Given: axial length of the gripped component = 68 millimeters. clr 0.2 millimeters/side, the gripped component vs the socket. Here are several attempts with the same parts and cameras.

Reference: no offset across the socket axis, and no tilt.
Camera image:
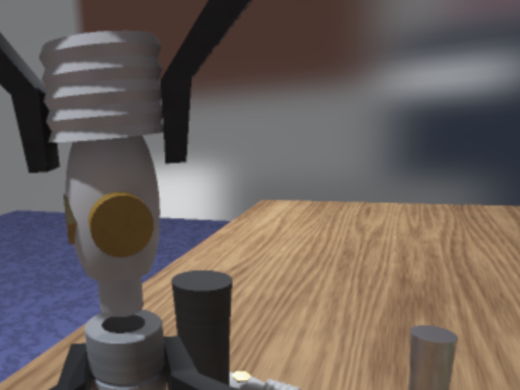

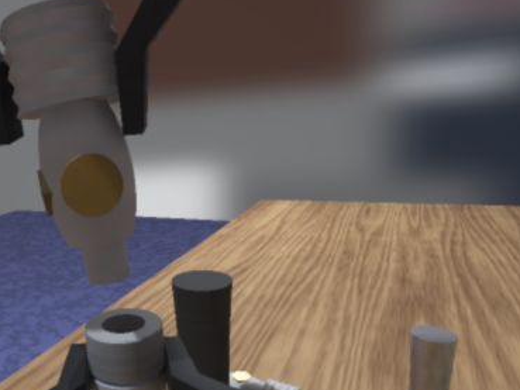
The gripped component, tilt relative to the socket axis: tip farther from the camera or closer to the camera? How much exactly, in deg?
4 degrees closer
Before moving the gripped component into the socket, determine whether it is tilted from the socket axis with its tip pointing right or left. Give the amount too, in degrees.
7 degrees right
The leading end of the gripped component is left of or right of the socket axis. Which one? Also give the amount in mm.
2.6 mm left
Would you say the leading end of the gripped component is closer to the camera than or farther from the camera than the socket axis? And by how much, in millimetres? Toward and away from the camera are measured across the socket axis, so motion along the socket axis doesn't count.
1.8 mm farther
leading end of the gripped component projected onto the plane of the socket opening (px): (113, 321)

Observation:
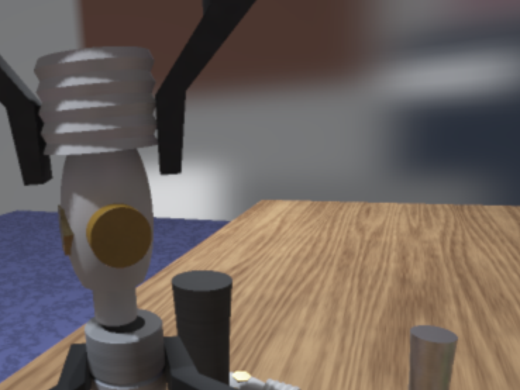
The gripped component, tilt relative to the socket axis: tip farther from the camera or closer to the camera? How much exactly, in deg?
0 degrees
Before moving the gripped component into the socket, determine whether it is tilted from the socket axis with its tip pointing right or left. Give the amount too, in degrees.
0 degrees
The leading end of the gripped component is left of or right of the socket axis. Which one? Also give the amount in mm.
1.7 mm left
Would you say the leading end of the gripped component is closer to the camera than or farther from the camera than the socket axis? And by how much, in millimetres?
0.9 mm farther
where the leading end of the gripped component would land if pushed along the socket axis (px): (116, 322)
